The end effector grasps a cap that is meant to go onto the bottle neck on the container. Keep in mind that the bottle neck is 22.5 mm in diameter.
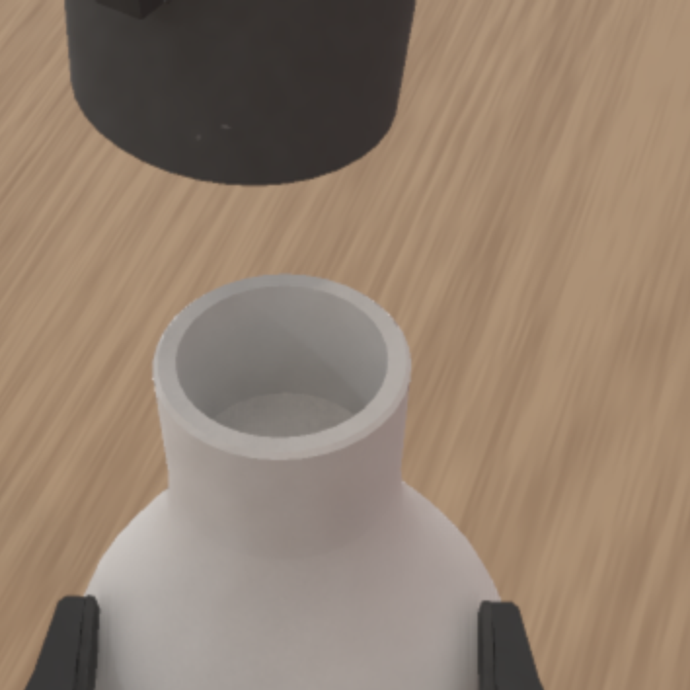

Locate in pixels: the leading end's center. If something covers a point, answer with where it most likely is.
[236, 84]
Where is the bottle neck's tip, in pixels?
[281, 358]
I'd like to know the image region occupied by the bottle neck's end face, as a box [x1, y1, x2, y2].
[157, 274, 405, 451]
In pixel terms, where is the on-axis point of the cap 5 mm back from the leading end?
[239, 22]
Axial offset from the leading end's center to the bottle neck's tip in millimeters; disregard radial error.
14.1 mm
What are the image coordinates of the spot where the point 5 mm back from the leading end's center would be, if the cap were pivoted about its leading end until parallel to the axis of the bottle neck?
[232, 22]
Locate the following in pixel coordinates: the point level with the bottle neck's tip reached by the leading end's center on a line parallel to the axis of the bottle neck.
[244, 232]
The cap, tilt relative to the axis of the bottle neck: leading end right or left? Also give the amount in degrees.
Left, 6 degrees
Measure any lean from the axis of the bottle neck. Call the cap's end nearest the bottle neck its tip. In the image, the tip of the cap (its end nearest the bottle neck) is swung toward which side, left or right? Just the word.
left
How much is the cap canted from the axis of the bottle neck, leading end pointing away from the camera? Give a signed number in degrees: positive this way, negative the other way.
0
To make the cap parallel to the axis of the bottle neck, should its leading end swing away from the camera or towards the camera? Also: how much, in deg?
0 degrees
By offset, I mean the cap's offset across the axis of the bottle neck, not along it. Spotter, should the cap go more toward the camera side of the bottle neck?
Yes
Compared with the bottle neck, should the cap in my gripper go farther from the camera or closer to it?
It should go closer to the camera.
